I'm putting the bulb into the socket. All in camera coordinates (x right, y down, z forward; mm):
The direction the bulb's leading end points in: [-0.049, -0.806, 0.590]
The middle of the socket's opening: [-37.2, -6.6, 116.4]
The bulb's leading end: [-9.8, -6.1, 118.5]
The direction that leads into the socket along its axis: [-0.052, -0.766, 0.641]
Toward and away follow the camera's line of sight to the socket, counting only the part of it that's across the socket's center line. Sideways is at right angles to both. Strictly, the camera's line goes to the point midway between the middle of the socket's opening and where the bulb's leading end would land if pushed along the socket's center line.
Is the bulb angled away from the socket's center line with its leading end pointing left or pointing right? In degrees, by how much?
left, 1°
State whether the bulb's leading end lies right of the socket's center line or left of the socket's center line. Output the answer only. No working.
right
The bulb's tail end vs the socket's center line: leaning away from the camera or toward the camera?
away
